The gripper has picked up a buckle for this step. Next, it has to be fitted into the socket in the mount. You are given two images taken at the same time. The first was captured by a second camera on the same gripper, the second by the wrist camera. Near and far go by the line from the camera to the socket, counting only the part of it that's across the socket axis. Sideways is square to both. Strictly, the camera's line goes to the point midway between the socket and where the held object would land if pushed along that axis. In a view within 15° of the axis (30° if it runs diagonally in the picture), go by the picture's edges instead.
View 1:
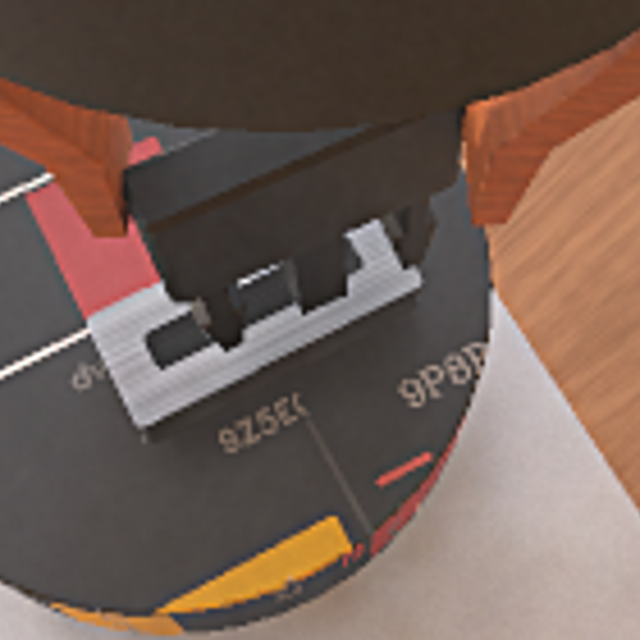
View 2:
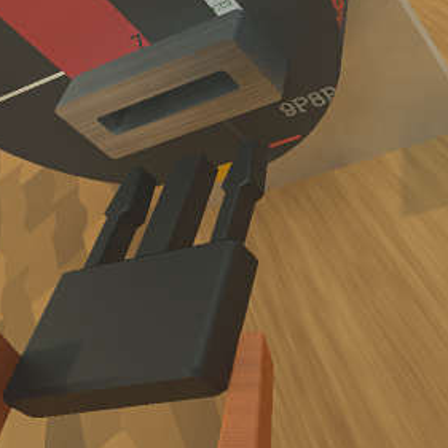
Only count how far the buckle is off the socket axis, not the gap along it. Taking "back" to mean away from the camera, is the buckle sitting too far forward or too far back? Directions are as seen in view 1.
too far forward
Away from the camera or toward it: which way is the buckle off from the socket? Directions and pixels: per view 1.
toward
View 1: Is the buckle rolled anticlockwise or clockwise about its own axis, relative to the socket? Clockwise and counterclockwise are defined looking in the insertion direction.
Clockwise
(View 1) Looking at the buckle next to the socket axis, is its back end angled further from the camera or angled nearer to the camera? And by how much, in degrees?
Further, 0.5°
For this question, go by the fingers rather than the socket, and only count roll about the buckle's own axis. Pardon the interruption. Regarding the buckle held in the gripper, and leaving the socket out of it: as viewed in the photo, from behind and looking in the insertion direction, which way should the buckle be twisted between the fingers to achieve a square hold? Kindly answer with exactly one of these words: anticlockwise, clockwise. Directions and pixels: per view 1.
clockwise
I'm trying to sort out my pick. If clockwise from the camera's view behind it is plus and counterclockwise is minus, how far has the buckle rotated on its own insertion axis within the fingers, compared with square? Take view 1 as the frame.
-22.9°
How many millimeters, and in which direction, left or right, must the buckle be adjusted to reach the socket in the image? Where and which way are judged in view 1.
9 mm, left
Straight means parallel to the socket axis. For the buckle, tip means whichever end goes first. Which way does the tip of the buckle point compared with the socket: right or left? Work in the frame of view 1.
Right
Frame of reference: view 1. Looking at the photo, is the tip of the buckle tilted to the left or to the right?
To the right.
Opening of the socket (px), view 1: [254, 301]
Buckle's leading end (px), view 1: [316, 289]
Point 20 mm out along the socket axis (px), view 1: [246, 248]
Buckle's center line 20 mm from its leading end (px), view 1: [308, 229]
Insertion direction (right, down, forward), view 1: [0.03, 0.40, 0.92]
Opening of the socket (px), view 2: [166, 104]
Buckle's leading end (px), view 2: [197, 162]
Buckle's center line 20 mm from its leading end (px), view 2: [165, 248]
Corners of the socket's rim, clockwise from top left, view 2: [94, 118], [223, 68], [242, 88], [115, 136]
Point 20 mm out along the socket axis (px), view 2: [137, 177]
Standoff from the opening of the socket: 13 mm
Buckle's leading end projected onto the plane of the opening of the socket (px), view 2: [212, 115]
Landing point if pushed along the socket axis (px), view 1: [317, 321]
